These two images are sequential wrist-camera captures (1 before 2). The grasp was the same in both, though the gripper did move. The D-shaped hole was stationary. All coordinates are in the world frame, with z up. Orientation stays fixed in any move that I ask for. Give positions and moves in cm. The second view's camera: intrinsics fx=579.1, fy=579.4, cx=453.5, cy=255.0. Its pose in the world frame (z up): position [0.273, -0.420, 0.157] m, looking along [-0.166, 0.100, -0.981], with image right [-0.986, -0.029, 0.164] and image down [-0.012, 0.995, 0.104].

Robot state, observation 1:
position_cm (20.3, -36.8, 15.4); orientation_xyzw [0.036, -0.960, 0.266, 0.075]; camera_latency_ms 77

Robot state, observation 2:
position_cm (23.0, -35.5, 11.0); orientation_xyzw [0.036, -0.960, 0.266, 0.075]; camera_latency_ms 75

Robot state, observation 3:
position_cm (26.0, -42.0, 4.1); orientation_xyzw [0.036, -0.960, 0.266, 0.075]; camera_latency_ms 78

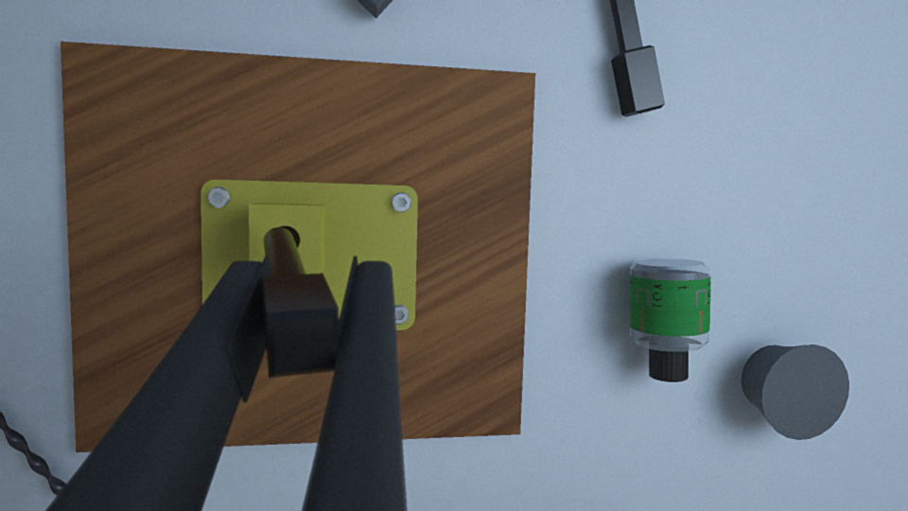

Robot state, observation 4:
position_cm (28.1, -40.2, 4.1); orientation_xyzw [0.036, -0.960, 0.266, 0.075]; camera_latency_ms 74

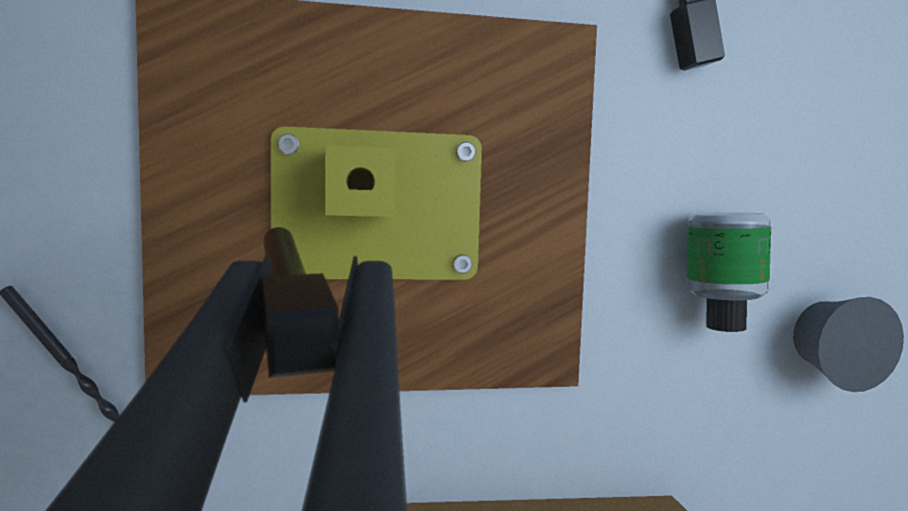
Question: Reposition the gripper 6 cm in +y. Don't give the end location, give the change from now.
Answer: (0.0, 6.0, 0.0)
